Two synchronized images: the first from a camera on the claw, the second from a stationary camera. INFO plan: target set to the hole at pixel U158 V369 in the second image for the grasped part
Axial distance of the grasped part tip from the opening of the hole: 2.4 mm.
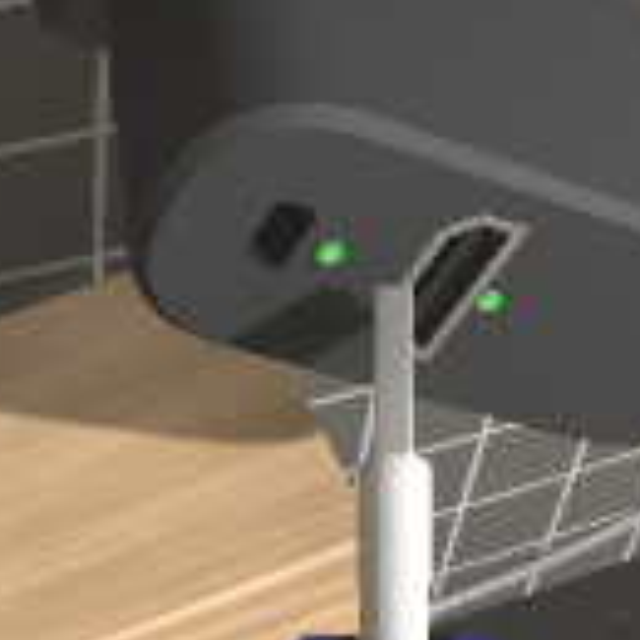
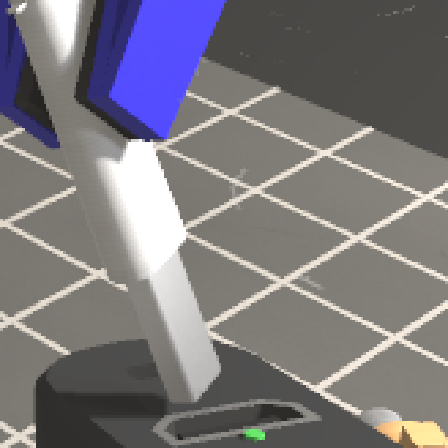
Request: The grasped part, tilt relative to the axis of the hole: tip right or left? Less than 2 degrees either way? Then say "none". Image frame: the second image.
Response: Right
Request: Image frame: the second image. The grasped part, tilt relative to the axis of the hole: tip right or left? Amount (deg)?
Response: Right, 18 degrees
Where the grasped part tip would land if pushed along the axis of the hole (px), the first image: [388, 284]
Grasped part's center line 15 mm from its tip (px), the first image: [393, 468]
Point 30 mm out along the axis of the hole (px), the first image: [339, 522]
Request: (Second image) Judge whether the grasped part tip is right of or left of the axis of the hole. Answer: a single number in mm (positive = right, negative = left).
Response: 4.0
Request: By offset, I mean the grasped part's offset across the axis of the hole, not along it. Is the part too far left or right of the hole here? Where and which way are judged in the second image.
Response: right
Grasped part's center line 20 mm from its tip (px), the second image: [135, 222]
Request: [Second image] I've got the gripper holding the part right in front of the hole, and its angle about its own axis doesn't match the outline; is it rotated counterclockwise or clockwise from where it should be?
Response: It's rotated 32° counterclockwise from where it should be.
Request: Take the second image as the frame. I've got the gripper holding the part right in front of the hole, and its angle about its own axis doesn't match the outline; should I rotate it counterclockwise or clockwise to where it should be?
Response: Rotate it 32° clockwise.
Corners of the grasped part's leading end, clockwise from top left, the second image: [197, 367], [223, 368], [194, 404], [167, 403]
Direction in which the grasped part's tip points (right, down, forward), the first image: [0.00, -0.80, 0.59]
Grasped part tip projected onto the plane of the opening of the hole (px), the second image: [195, 407]
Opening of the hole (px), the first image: [279, 236]
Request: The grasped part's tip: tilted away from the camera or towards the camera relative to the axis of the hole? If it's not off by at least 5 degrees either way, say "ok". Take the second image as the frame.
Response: Away
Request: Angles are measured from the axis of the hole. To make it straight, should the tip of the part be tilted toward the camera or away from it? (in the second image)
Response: The tip should be tilted 9° toward the camera.
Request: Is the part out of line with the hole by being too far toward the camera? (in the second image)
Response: Yes
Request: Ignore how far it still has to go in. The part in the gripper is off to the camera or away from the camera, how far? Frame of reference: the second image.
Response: To the camera, 10.8 mm.
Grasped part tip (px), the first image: [393, 303]
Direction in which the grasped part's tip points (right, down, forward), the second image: [0.39, 0.85, 0.35]
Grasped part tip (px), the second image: [196, 386]
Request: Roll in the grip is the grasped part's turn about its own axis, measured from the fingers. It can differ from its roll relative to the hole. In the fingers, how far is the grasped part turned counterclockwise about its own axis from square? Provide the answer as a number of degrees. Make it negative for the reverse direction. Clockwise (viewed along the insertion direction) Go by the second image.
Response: 0
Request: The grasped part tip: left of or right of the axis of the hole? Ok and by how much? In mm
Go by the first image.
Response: Right, 7.9 mm
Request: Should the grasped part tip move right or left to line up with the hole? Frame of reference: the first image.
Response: Left
